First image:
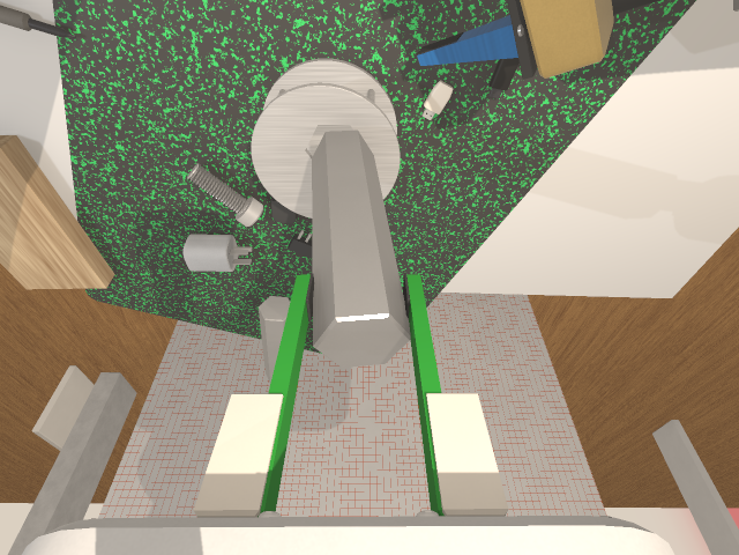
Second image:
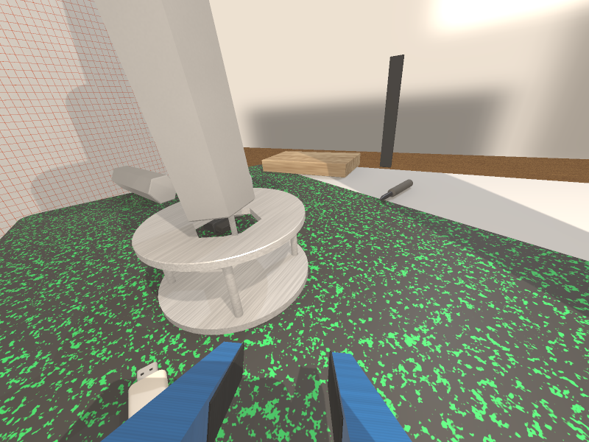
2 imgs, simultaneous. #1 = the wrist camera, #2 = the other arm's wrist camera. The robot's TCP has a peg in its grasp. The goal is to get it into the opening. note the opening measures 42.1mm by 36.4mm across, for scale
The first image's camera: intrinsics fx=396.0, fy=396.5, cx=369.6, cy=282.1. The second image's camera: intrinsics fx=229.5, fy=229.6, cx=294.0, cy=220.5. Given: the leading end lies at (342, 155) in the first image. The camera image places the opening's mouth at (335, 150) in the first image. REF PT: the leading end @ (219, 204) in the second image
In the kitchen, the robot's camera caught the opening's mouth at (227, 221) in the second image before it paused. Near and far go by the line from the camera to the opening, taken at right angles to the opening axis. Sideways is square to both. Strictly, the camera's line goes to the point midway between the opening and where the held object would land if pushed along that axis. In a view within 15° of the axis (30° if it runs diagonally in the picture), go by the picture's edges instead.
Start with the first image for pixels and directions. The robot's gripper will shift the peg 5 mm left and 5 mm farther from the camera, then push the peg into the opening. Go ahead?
No. Tilt the peg's back end 6° left, pivoting on its leading end. Then make that move, and slide it straight in.
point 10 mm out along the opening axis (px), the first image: (334, 158)
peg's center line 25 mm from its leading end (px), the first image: (345, 176)
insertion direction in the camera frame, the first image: [0.00, -0.74, 0.68]
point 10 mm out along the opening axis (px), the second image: (223, 205)
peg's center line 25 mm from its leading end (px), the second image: (204, 159)
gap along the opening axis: 14 mm
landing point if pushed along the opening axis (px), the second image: (224, 226)
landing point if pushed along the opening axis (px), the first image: (343, 145)
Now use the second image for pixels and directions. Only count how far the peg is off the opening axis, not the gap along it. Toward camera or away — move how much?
7 mm away from the camera.
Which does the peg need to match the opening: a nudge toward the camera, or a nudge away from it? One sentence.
It needs a nudge away from the camera.
